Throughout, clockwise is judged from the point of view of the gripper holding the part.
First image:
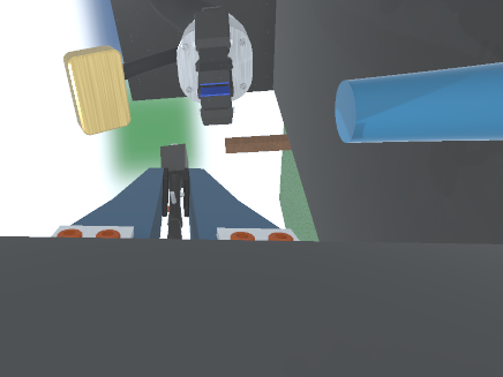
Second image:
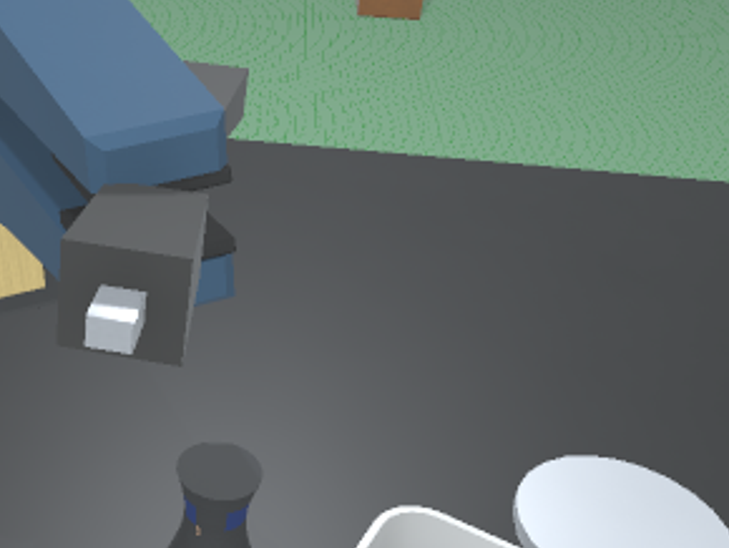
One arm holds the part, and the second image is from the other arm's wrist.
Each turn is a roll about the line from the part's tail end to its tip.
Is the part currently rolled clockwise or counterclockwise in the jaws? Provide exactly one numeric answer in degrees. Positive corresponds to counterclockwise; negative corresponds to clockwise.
9
